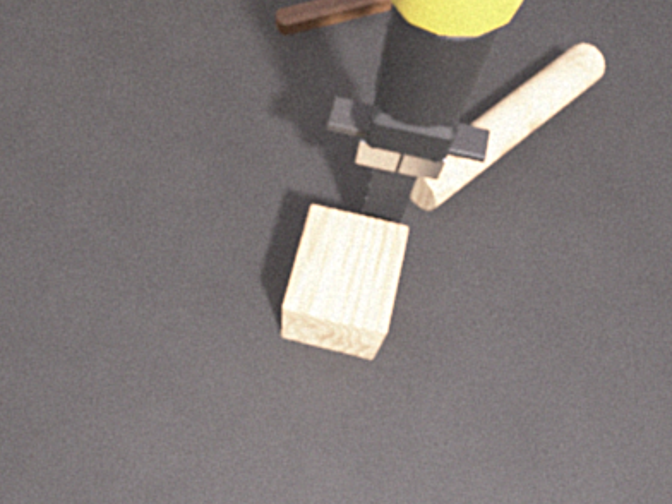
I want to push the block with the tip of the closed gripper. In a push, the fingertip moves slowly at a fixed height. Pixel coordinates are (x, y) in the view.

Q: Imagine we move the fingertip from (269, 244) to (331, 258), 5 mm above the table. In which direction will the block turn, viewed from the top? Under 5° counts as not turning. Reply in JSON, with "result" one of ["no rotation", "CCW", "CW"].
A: {"result": "CW"}

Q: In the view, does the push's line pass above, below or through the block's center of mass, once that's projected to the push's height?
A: Above it

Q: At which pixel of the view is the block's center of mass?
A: (342, 284)

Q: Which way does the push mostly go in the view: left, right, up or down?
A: right
